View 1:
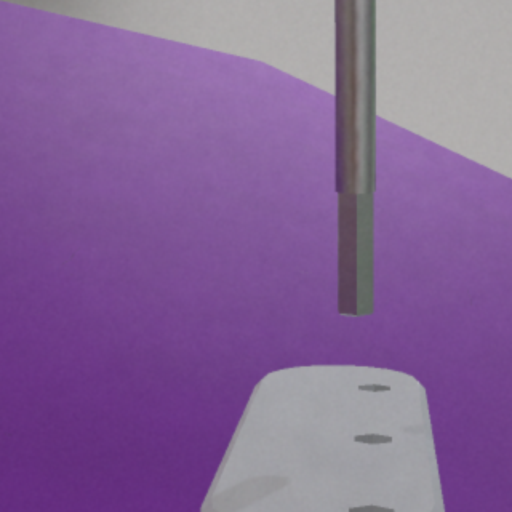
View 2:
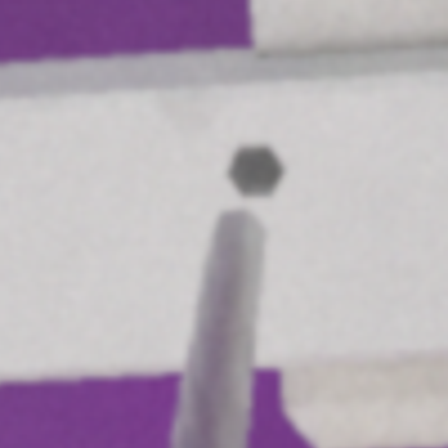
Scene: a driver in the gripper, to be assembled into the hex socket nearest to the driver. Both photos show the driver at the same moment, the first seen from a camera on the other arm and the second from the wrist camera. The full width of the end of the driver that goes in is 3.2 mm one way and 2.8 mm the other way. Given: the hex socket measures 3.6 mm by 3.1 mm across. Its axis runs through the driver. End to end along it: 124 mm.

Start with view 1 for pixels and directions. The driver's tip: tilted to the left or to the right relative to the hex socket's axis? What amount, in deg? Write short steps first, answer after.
Tip at (355, 312)
20 mm back along its center line: (355, 65)
If it were straight, that would be at (360, 64)
The difference has a component of 4.5 px to the left
At about 12.63 px/mm, that's 4.5 / 12.63 = 0.4 mm
Its back end leans asin(0.4 / 20) = 1° that way, so its tip points to the right
So: Right, 1°
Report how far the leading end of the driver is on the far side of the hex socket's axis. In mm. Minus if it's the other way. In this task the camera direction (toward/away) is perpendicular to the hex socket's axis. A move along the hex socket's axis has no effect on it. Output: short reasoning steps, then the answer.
Tip at (355, 312), hex socket at (373, 439)
Gap along the axis ≈ 10.4 mm
Pushed straight in, it lands at (353, 438)
Its miss has a component of 0.0 px further from the camera
Scale that way ≈ 2.97 px/mm
Offset = 0.0 / 2.97 = 0.0 mm
So: 0.0
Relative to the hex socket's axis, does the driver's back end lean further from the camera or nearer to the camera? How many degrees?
Nearer, 5°
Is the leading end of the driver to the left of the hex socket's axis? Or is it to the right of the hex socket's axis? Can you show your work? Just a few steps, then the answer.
Tip at (355, 312), hex socket at (373, 439)
Gap along the axis ≈ 10.4 mm
Pushed straight in, it lands at (353, 438)
Its miss has a component of 20.2 px to the left
Scale that way ≈ 12.19 px/mm
Offset = 20.2 / 12.19 = 1.7 mm
So: Left
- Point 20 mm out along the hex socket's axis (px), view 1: (378, 195)
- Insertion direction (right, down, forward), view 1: [-0.02, 0.99, 0.10]
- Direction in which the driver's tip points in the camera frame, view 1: [0.00, 0.98, 0.18]
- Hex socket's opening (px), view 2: (255, 171)
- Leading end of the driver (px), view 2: (238, 233)
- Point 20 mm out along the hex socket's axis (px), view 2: (215, 237)
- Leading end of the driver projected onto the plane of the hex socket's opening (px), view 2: (257, 199)
